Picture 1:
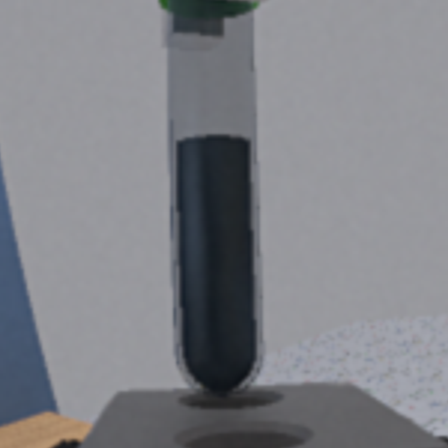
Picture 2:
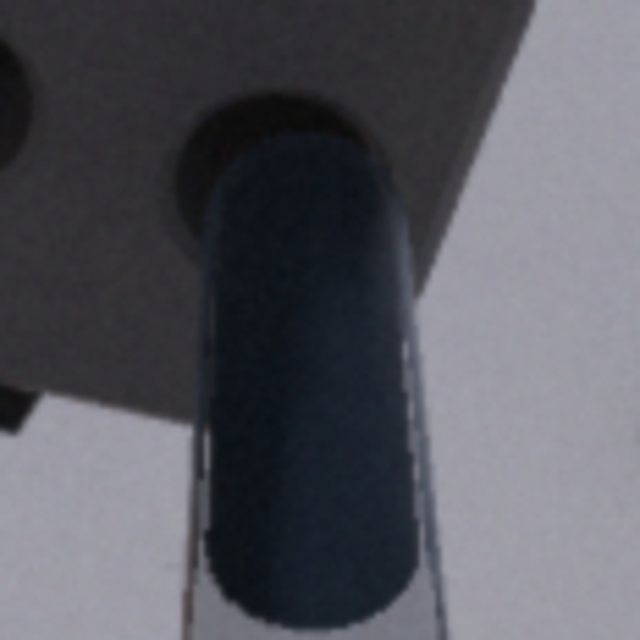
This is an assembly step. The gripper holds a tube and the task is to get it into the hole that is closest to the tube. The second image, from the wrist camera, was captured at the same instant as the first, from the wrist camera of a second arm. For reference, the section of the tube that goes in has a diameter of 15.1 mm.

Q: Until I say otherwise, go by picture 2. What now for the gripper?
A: Move the tube 2.2 mm left and 0.9 mm away from the camera. Then push it straight in.
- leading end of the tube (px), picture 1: x=221, y=396
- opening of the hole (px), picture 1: x=230, y=398
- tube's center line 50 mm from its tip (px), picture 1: x=212, y=105
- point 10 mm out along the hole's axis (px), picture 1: x=228, y=339
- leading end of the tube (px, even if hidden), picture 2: x=304, y=184
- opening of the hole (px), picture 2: x=275, y=194
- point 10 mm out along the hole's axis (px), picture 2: x=275, y=263
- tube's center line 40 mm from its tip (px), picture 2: x=311, y=515
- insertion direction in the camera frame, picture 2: [0.04, -0.60, 0.80]
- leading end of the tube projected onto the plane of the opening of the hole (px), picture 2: x=303, y=183
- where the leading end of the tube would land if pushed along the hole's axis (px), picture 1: x=221, y=397
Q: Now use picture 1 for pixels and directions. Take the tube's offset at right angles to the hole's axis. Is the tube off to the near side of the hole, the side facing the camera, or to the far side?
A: far
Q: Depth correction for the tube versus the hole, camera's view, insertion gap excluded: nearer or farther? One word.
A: nearer
